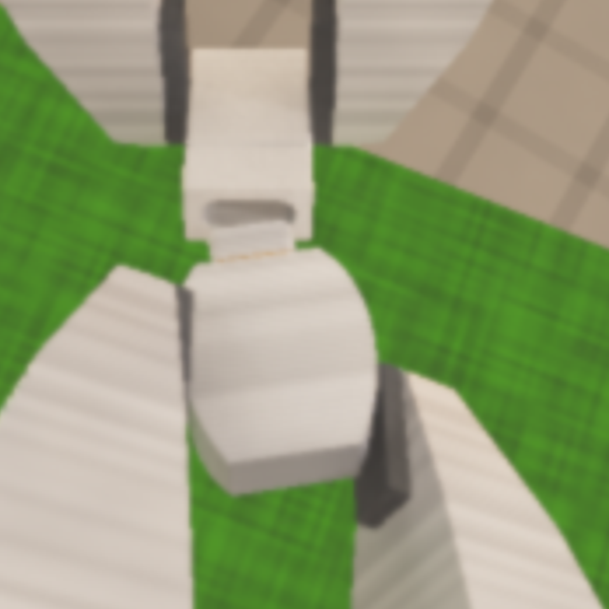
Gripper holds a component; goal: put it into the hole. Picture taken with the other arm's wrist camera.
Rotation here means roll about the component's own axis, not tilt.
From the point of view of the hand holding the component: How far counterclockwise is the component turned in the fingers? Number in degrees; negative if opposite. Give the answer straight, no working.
29
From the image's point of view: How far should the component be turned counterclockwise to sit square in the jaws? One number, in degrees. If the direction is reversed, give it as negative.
-29
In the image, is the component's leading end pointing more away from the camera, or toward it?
away
